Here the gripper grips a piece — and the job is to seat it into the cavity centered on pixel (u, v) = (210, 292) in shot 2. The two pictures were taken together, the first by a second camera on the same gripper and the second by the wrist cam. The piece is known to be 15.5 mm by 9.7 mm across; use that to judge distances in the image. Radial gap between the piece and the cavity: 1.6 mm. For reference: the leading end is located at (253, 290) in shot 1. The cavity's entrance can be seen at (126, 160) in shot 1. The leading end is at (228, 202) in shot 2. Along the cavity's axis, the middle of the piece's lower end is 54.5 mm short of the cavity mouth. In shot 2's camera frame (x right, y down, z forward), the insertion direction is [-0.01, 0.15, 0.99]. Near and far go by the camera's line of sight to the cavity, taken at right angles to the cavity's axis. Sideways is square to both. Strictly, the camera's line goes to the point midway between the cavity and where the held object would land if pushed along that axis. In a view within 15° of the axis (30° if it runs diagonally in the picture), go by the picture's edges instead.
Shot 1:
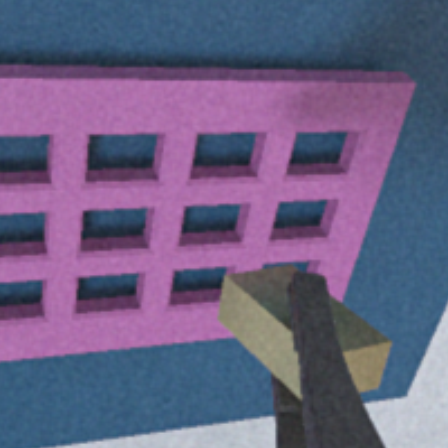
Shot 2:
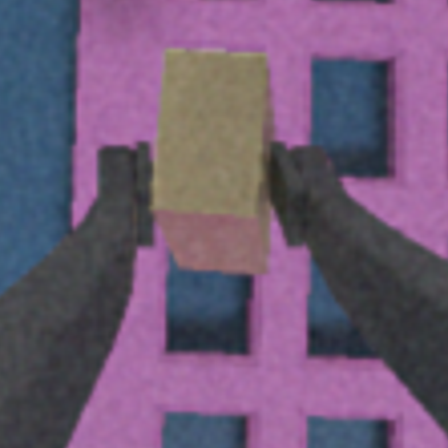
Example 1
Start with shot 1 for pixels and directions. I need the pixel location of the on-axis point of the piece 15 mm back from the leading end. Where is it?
(299, 330)
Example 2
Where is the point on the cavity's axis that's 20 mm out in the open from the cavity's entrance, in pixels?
(147, 206)
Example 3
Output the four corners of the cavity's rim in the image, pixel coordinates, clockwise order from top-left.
(89, 136), (167, 135), (160, 182), (85, 184)
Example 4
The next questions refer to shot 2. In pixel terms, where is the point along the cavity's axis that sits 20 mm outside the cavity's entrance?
(222, 297)
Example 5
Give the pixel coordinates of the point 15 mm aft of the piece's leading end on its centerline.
(219, 168)
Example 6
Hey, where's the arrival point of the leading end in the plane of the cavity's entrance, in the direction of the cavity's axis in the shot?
(194, 211)
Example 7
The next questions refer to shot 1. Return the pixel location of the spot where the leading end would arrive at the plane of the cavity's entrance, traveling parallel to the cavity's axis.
(174, 150)
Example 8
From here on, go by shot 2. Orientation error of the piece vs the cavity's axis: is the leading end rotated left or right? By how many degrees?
8 degrees right
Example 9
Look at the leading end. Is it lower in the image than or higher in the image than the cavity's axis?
higher
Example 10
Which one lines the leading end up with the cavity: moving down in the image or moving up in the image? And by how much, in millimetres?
11.8 mm down
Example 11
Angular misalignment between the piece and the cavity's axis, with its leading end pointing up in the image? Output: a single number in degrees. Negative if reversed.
-12
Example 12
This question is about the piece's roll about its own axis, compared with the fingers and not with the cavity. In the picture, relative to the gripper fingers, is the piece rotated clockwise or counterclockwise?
It's rotated clockwise.
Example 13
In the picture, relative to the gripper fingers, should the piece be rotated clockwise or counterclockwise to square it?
It should be rotated counterclockwise.
